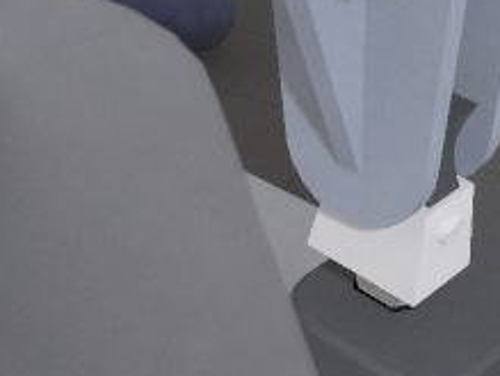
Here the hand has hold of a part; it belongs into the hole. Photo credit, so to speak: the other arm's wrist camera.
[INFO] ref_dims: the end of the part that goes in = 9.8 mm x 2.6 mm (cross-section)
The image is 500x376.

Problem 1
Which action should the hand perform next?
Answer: It's lined up and straight, so push it straight in.
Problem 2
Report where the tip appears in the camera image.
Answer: (379, 294)
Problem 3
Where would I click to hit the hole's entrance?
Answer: (379, 295)
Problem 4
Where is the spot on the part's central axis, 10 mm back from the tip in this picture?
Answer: (390, 239)
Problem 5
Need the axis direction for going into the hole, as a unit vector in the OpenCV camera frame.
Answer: [-0.01, 0.75, 0.67]
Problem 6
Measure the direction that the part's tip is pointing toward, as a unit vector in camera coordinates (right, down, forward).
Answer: [-0.01, 0.75, 0.67]
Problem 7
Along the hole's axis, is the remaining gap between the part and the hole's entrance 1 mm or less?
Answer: yes
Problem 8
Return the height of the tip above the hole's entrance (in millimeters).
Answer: 0.1
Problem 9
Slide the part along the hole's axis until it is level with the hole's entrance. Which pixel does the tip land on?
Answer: (379, 295)
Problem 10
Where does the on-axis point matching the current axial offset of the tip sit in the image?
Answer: (379, 294)
